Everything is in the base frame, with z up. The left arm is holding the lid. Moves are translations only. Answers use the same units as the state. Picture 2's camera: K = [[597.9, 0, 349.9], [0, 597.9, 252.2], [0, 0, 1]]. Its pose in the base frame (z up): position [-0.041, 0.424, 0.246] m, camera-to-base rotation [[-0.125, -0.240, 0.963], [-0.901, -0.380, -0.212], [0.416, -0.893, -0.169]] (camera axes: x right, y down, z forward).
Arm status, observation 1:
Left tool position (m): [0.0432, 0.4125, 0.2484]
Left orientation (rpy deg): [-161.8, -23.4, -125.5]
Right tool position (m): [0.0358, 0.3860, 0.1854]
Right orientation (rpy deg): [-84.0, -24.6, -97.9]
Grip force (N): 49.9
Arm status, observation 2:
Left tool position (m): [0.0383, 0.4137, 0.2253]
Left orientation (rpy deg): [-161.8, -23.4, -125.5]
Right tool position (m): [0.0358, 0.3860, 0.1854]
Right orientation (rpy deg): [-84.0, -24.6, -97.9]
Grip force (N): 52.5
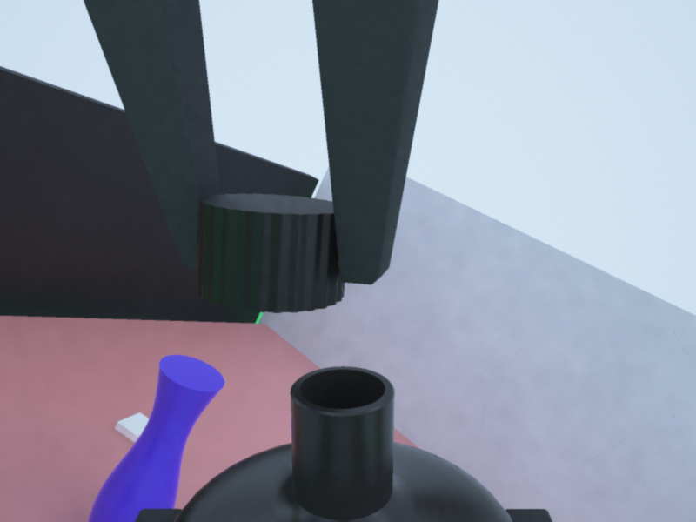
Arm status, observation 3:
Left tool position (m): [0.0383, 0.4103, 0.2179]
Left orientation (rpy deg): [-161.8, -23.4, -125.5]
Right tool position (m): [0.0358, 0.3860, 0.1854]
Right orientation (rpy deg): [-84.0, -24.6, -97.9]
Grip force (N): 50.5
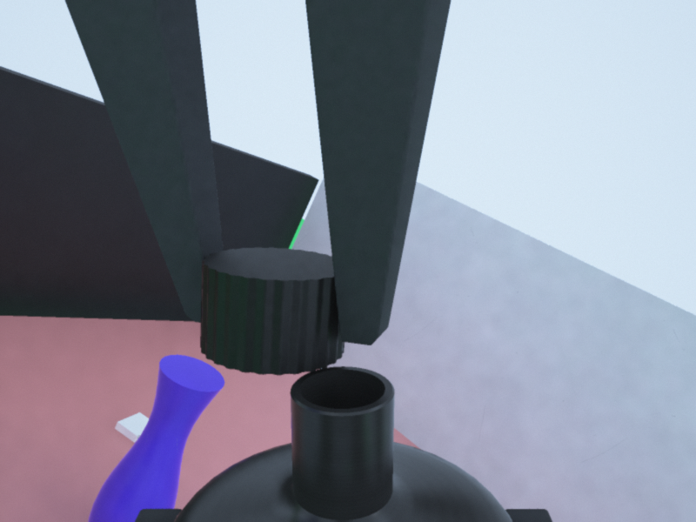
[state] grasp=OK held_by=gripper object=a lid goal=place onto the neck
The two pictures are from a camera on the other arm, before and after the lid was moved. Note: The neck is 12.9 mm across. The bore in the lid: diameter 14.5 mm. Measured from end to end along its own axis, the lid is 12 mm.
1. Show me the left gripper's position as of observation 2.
[0.0383, 0.4137, 0.2253]
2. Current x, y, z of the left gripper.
[0.0383, 0.4103, 0.2179]
